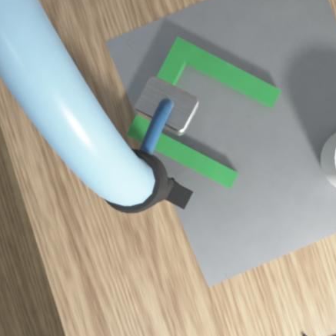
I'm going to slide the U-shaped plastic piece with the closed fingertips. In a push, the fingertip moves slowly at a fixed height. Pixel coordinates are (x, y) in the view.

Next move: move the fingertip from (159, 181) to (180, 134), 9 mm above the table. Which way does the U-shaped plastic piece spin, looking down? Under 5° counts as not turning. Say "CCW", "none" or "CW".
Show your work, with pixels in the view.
In the view, it goes mostly up.
The center of mass is at (193, 108).
The push's line passes through the center of mass.
Pushing up, through the center of mass, slides it with almost no turn.
Answer: none
